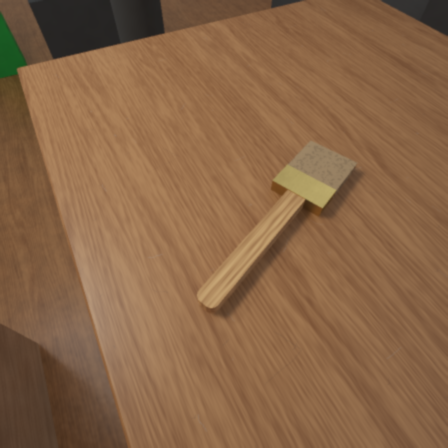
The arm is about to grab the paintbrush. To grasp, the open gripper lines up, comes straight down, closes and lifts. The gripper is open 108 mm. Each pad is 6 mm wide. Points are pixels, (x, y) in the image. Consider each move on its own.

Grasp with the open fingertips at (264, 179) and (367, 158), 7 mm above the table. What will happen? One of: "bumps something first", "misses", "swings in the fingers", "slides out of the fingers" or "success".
slides out of the fingers

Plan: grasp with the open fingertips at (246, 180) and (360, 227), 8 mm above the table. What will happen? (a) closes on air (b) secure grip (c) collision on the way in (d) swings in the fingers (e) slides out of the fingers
b

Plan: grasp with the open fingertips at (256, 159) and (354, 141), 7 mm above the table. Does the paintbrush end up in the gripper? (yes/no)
no
